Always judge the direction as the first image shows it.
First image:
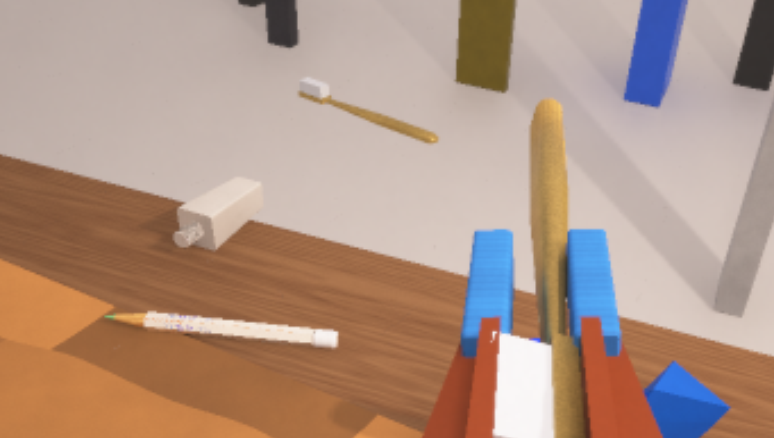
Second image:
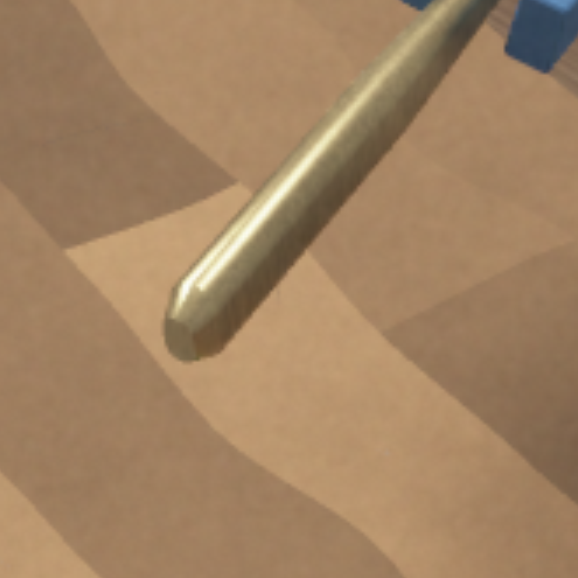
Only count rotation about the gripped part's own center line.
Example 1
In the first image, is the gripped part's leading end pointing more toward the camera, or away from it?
away
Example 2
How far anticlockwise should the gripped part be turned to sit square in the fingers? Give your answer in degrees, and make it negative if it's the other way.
18
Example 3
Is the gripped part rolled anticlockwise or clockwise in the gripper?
clockwise
